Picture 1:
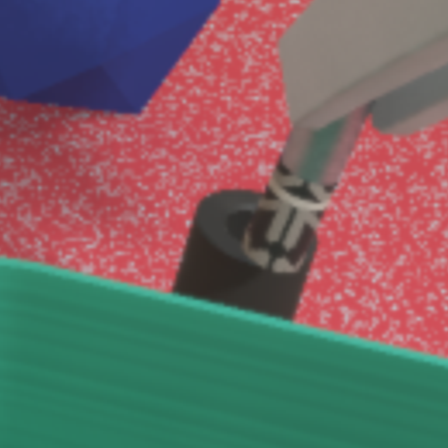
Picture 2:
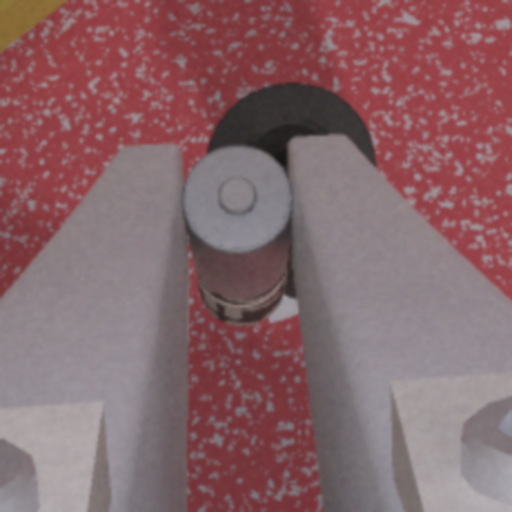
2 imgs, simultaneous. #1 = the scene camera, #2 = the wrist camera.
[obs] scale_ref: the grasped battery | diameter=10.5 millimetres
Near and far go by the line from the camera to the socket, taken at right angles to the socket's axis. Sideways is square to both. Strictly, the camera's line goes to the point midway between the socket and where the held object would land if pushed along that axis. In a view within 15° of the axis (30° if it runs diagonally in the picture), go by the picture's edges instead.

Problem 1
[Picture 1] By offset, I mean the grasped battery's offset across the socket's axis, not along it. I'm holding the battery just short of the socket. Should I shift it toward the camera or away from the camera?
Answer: I should shift it away from the camera.
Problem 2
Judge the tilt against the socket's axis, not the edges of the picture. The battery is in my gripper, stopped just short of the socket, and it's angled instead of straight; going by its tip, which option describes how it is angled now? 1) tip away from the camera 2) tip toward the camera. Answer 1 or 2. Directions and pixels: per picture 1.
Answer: 2
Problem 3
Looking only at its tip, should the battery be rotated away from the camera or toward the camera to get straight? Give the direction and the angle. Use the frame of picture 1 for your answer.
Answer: Away from the camera, 4°
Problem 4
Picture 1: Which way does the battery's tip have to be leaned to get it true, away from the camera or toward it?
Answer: Away
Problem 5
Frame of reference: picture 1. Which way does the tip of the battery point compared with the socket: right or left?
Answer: Left
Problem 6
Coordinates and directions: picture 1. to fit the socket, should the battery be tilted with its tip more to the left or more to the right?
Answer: right
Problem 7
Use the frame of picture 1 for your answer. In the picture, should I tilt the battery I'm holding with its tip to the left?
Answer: No
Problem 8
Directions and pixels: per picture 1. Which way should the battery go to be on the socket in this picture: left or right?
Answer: left
